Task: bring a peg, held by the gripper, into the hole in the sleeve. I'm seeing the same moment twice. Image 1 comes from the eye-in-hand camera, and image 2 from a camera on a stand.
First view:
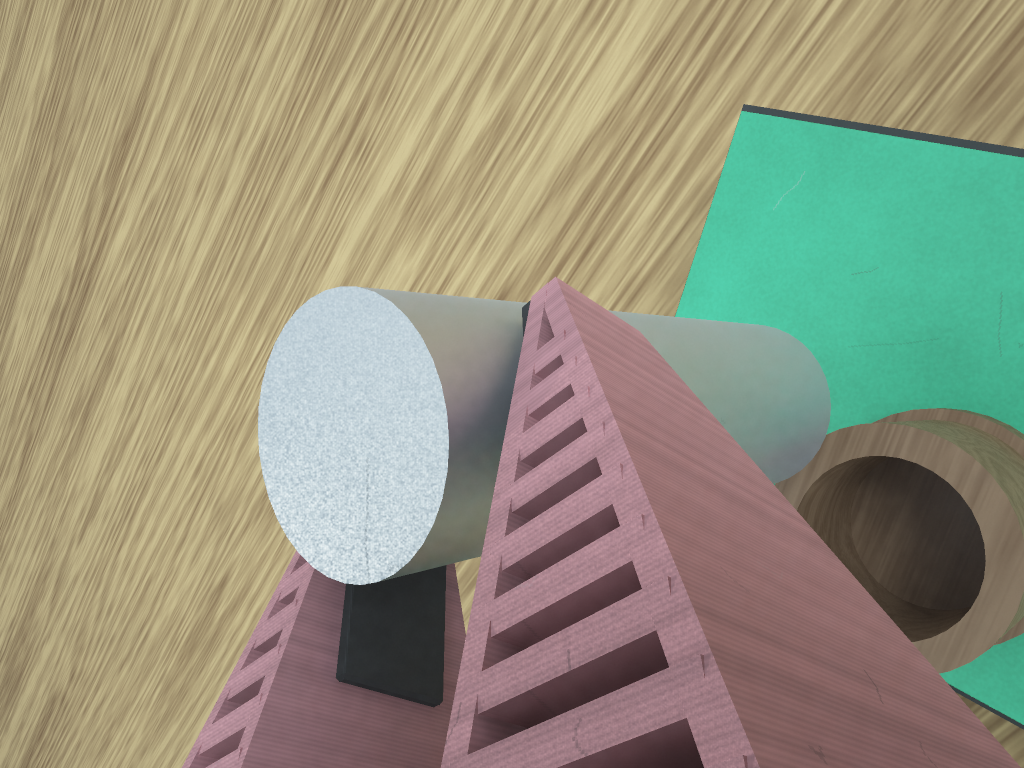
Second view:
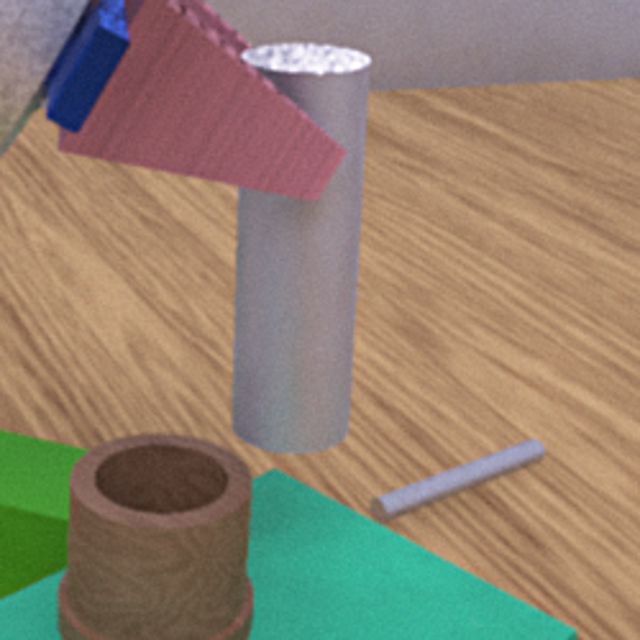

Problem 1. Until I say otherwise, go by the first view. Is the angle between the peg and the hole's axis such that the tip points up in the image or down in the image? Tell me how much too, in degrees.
2° up
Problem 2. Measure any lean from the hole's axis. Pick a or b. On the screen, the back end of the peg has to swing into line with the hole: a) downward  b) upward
b
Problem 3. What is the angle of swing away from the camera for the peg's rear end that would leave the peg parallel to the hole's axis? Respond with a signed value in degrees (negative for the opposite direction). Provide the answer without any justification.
0
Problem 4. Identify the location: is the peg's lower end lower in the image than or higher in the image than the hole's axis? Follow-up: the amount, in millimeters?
25 mm higher
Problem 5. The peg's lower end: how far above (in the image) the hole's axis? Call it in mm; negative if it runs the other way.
25
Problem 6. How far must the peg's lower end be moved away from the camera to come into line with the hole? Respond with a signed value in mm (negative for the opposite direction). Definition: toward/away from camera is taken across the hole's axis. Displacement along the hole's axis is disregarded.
-11
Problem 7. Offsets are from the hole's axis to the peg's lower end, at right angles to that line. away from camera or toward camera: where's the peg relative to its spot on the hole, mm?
away from camera, 11 mm
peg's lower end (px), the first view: (749, 405)
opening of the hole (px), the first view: (882, 548)
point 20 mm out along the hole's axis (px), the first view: (833, 567)
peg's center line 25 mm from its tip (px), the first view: (669, 411)
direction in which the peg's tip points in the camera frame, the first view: [0.65, -0.02, 0.76]
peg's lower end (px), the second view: (290, 424)
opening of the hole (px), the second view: (161, 477)
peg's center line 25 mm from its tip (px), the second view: (294, 316)
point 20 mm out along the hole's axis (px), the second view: (165, 391)
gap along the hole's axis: 11 mm
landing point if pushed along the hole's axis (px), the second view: (286, 468)
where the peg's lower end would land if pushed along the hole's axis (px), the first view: (778, 404)
